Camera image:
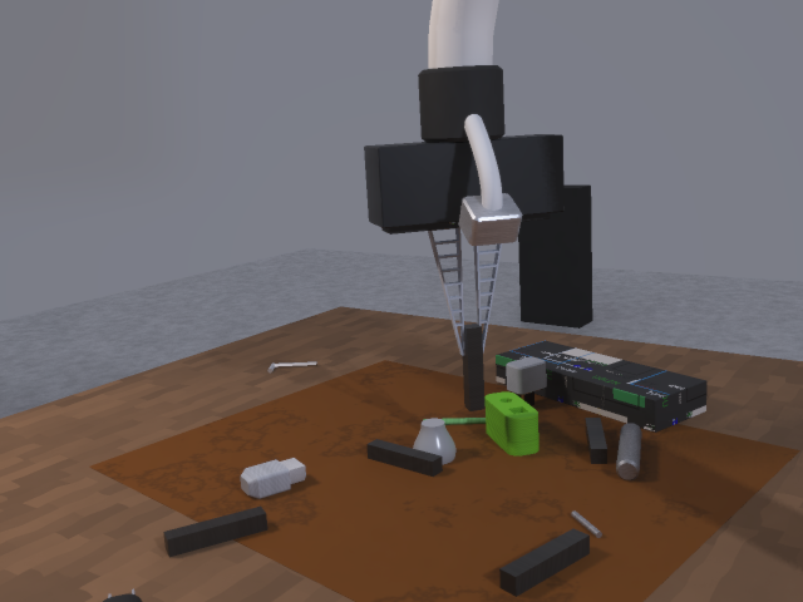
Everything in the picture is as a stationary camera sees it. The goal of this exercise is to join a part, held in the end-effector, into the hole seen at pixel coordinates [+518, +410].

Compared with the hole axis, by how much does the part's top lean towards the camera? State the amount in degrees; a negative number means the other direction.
0.0
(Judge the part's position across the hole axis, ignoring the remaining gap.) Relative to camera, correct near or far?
Far
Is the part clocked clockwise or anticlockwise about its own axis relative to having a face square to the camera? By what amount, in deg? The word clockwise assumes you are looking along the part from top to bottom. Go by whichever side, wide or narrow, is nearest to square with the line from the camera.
Unclear from this view: somewhere between 3.0° clockwise and 34.0° anticlockwise. A closer look or another angle would help.
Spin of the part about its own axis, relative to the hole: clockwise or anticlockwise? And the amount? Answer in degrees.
Hard to tell from this view: probably between 17.0° clockwise and 21.0° anticlockwise. I'd look again from closer, or from another side.
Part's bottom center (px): (474, 407)
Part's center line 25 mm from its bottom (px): (473, 377)
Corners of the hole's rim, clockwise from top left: (507, 408), (522, 406), (528, 411), (513, 413)
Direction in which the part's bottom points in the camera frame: [0.06, 0.98, 0.20]
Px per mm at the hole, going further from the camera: 0.4
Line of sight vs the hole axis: 69.6°
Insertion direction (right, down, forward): [0.06, 0.98, 0.20]
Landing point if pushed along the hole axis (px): (475, 421)
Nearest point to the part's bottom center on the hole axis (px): (517, 397)
